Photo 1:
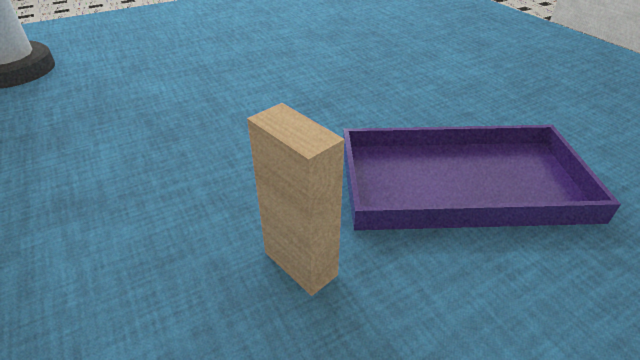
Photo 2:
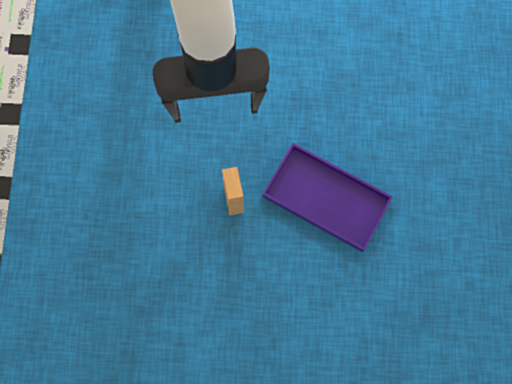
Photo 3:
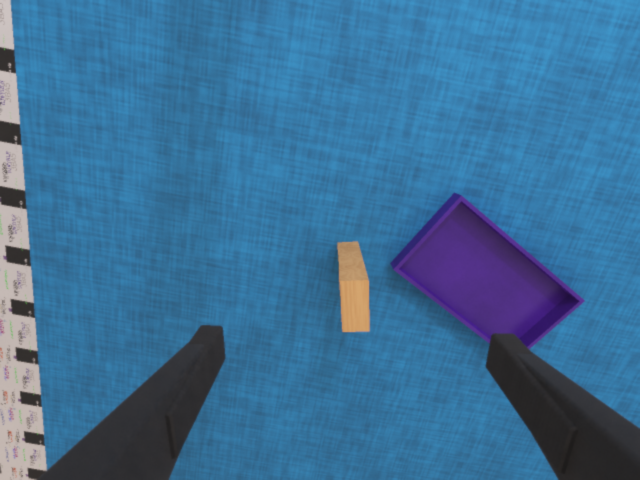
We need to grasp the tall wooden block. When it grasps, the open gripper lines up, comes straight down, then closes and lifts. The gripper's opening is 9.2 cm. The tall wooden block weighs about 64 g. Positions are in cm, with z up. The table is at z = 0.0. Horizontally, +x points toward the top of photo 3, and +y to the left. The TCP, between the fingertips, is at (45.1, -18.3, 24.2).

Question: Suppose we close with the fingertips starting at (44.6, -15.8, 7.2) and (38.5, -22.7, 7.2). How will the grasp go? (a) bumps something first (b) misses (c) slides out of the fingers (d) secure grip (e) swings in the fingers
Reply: c
